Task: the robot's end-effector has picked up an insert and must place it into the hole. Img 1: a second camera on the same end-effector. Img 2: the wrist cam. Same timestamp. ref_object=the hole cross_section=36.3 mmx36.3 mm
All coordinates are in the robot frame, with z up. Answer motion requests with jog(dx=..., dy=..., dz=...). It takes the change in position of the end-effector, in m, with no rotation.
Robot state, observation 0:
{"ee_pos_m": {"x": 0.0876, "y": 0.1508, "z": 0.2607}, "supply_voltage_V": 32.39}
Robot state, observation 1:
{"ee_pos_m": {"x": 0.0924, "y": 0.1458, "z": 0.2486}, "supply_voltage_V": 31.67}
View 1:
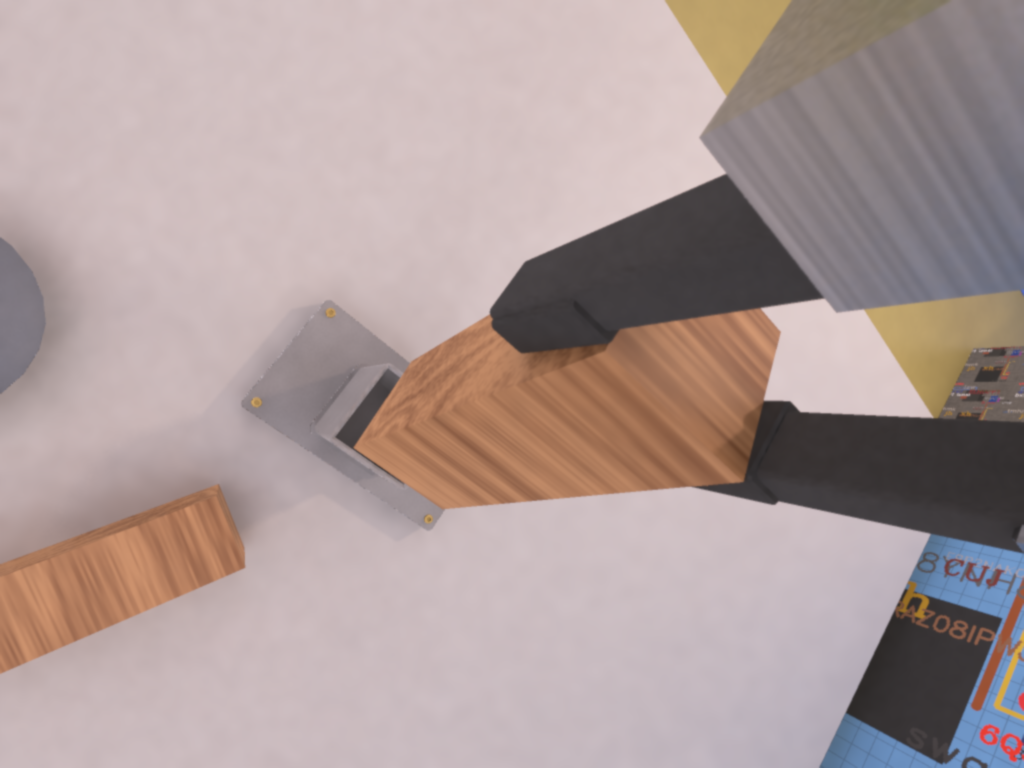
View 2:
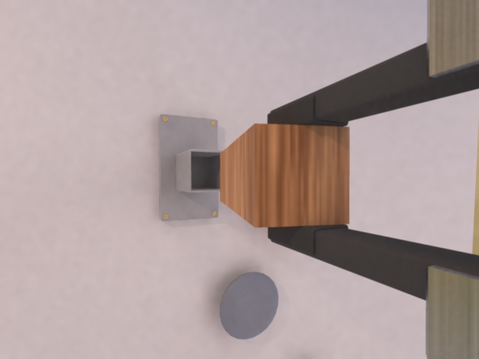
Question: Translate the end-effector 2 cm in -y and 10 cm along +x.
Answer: jog(dx=0.1000, dy=-0.0200, dz=0.0000)

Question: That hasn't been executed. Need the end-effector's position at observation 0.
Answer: {"x": 0.0876, "y": 0.1508, "z": 0.2607}
